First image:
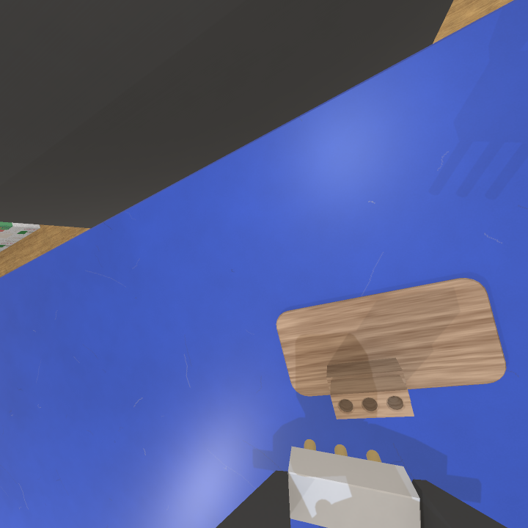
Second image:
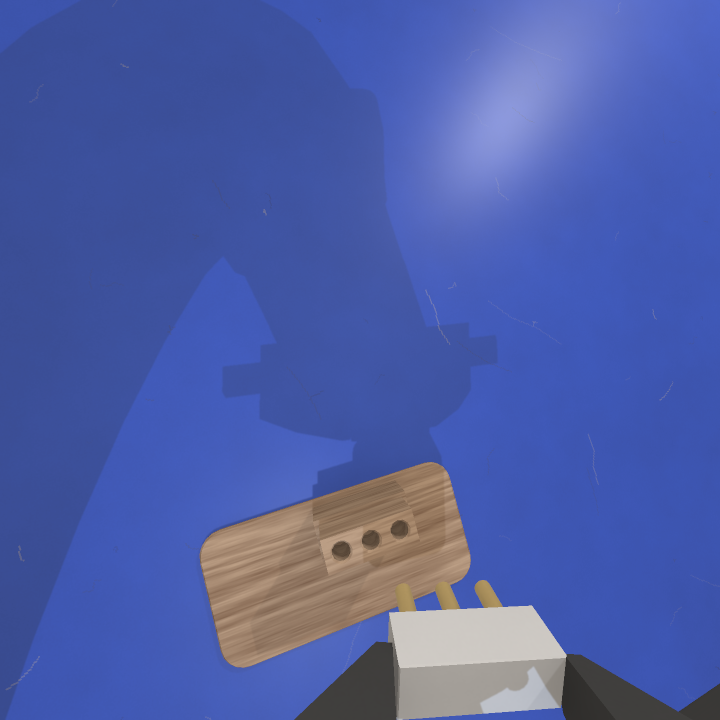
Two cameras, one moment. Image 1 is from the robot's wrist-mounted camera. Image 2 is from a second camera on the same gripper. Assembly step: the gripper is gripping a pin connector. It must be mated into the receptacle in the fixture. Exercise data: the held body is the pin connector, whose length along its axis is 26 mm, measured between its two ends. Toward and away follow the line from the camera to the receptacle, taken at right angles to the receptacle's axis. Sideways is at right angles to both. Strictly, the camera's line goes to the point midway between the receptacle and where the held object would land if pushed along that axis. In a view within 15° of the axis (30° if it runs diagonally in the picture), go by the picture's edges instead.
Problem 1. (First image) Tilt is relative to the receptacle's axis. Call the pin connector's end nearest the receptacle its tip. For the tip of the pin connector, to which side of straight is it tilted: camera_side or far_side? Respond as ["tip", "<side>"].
["tip", "far_side"]
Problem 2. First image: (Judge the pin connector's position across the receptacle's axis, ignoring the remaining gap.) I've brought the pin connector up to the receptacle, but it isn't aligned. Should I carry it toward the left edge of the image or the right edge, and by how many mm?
The right edge, 15.1 mm
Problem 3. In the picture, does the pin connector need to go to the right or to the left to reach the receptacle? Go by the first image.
It needs to go to the right.
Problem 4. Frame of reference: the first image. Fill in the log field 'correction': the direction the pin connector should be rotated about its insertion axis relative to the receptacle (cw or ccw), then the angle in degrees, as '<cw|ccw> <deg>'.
ccw 15
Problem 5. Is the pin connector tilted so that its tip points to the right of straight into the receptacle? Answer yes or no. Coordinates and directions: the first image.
no
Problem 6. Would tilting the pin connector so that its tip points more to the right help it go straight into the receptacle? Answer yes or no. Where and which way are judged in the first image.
yes
